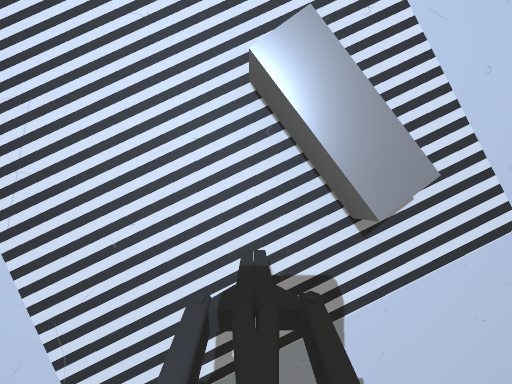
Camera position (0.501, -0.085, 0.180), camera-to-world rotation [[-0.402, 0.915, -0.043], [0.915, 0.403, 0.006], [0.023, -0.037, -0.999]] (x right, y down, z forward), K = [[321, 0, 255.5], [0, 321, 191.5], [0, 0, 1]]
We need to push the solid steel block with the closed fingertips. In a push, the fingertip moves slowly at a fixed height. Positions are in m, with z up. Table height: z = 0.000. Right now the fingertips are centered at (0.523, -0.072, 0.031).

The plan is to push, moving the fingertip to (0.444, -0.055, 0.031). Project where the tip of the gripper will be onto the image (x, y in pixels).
(354, 119)

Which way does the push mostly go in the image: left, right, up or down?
up

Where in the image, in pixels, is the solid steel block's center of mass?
(333, 122)

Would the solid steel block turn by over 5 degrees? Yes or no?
Yes
